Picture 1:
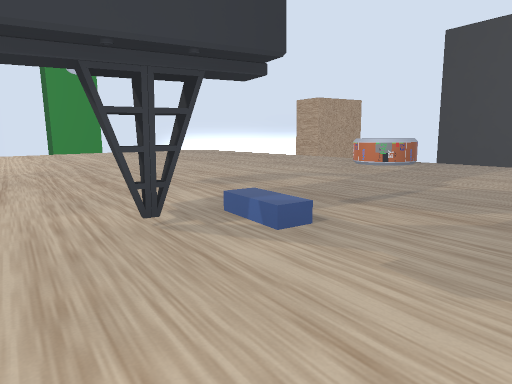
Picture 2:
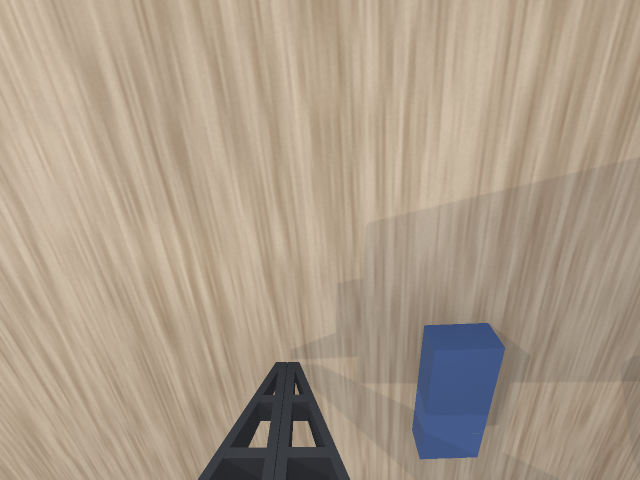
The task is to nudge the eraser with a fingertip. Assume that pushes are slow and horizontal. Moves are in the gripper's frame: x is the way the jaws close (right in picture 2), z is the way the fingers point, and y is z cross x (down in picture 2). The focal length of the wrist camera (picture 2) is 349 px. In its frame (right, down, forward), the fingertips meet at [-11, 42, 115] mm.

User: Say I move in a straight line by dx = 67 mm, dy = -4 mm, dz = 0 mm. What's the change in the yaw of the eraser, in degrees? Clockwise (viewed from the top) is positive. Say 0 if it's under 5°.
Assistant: 47

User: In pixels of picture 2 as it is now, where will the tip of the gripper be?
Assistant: [494, 356]

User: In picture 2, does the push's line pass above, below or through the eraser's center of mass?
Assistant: Above it
